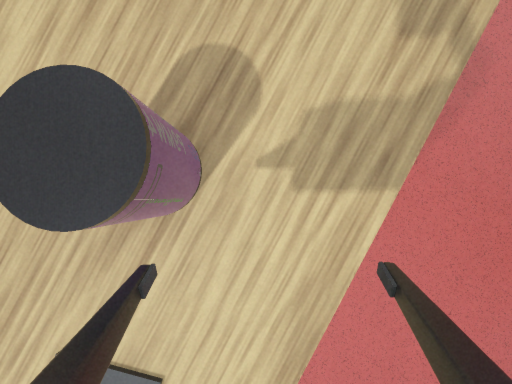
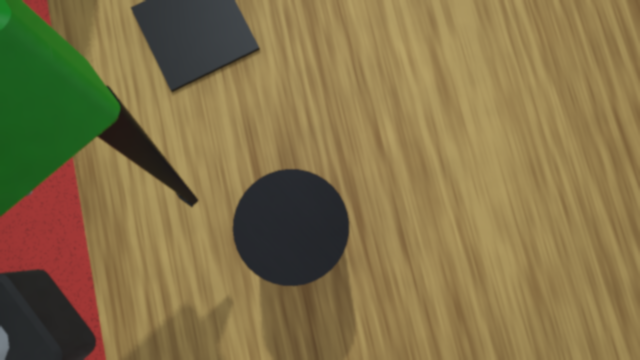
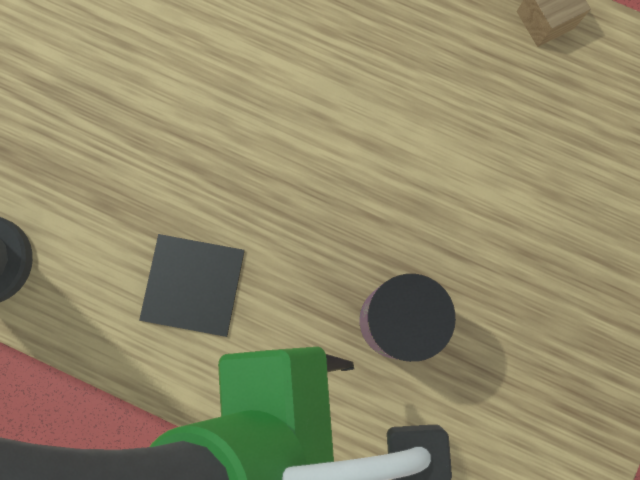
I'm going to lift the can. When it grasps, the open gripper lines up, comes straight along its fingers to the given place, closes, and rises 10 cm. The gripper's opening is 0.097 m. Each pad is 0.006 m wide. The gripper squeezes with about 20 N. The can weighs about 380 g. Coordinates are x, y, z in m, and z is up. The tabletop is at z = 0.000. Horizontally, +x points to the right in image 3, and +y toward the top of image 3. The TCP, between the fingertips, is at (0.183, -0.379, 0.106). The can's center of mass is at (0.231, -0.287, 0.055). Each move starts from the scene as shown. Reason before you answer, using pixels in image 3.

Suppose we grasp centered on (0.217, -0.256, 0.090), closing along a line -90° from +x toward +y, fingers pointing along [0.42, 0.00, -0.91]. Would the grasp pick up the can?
Open fingertips: (391, 228) and (393, 339)
Their height above the table: 0.090 m
Way in: a finger hits the can at (381, 339).
Answer: No

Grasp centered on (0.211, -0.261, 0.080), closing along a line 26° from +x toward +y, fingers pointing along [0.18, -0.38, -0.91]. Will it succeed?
Open fingertips: (334, 312) and (432, 265)
Their height above the table: 0.080 m
Way in: clear.
The fingers overlap it by 0.017 m from their tips.
They meet a corner or a slope.
That's too steep for friction to hold.
Answer: No.
